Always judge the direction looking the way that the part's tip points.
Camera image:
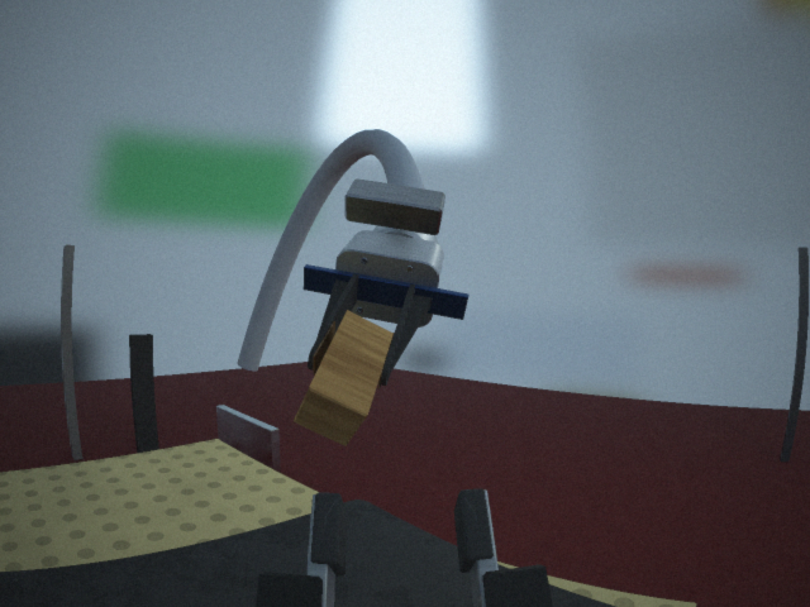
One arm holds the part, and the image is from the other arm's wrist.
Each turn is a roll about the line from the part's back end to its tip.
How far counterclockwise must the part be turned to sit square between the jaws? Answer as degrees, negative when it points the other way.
-19

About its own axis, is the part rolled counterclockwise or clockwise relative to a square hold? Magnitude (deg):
counterclockwise, 19°
